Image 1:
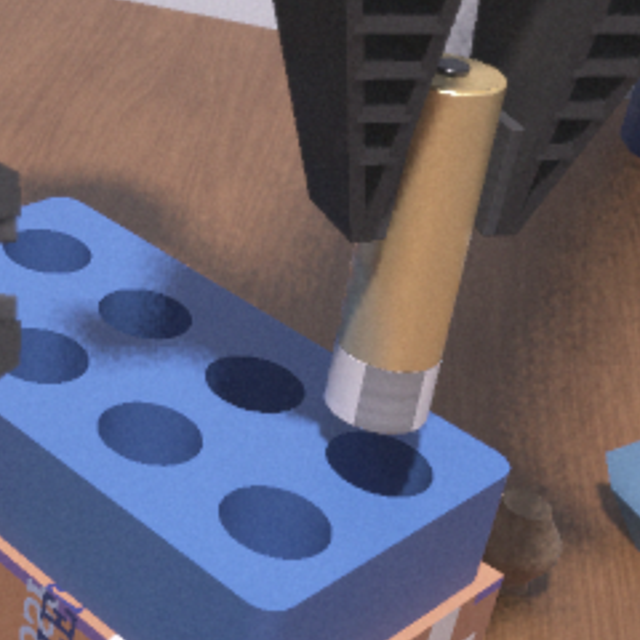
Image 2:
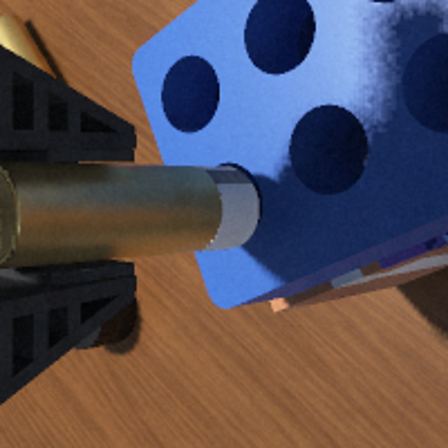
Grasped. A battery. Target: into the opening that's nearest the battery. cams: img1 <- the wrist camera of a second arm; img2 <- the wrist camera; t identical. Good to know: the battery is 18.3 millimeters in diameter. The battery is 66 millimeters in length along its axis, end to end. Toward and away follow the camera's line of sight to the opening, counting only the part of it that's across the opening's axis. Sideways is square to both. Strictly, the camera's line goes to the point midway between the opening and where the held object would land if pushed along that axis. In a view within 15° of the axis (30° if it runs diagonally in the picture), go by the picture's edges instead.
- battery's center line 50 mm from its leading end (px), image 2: (54, 213)
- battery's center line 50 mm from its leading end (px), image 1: (431, 154)
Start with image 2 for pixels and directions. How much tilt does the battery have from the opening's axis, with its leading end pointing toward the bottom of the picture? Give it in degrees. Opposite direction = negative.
1
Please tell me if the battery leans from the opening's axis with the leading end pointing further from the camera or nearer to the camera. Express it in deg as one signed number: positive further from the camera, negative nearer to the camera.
1
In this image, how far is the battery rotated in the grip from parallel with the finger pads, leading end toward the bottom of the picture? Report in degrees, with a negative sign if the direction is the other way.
1
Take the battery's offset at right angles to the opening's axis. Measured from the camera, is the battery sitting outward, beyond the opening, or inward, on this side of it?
Inward
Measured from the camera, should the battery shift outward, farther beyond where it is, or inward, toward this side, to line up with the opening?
Outward
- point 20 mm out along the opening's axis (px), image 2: (171, 207)
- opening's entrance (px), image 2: (229, 203)
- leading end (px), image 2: (226, 207)
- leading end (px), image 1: (375, 405)
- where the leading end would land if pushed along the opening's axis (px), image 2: (249, 206)
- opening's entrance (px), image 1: (379, 463)
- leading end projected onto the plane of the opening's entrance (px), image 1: (365, 443)
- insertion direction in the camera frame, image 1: [-0.11, 0.89, 0.44]
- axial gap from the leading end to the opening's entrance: 0.0083 m
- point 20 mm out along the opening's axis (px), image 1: (404, 369)
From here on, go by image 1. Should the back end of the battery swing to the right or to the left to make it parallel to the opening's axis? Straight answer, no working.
right
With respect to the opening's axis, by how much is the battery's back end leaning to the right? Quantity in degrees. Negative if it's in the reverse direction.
-2
